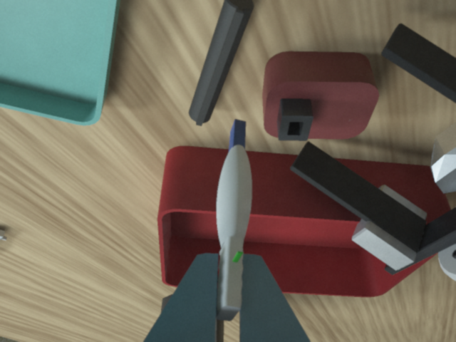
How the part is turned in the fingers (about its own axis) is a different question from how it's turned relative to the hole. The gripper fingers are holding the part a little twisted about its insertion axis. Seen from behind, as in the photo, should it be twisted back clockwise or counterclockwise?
Counterclockwise
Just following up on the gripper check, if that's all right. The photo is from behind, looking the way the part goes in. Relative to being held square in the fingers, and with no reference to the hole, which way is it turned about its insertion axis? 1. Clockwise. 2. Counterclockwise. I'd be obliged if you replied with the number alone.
1
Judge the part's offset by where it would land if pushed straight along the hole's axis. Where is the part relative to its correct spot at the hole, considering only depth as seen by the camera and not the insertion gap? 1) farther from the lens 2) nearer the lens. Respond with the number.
2
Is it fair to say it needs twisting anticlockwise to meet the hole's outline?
Yes
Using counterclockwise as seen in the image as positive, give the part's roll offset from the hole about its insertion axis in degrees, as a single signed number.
-14.1
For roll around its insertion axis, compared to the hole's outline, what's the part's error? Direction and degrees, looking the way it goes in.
Clockwise 14.1°
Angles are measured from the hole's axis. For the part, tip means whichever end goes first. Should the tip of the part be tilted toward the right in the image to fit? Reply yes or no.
no
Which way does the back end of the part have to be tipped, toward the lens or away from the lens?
Away from the lens
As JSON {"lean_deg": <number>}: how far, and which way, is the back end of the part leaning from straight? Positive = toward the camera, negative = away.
{"lean_deg": 5.3}
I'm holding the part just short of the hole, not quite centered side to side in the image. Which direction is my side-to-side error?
Leftward.
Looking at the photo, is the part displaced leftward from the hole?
Yes
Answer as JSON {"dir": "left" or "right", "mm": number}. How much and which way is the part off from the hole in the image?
{"dir": "left", "mm": 24.0}
